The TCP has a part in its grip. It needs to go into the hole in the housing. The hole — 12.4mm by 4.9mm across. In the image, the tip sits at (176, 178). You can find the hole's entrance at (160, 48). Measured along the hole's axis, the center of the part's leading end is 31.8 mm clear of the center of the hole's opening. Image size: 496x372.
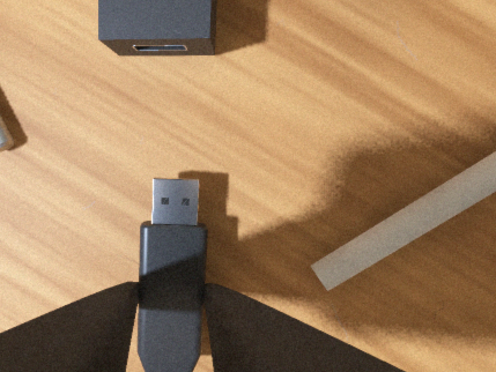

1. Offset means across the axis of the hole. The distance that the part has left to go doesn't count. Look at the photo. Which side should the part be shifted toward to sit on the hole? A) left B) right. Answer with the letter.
A
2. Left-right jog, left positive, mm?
5 mm
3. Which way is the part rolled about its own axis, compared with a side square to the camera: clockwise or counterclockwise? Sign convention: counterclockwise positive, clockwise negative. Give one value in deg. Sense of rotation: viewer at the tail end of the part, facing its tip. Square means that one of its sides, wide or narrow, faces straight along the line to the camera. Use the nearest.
0
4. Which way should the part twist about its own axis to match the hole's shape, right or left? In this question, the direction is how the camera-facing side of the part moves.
left
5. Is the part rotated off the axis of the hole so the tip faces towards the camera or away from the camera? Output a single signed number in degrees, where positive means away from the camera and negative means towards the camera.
0
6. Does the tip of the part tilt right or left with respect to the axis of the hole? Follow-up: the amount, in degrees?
1° right
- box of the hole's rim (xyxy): [133, 45, 186, 50]
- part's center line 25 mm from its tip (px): (172, 271)
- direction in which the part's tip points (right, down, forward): [0.04, -0.98, -0.20]
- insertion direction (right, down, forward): [0.02, -0.98, -0.20]
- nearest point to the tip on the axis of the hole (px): (157, 178)
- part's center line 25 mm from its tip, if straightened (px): (173, 271)
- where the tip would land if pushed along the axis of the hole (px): (179, 48)
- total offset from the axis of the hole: 5 mm
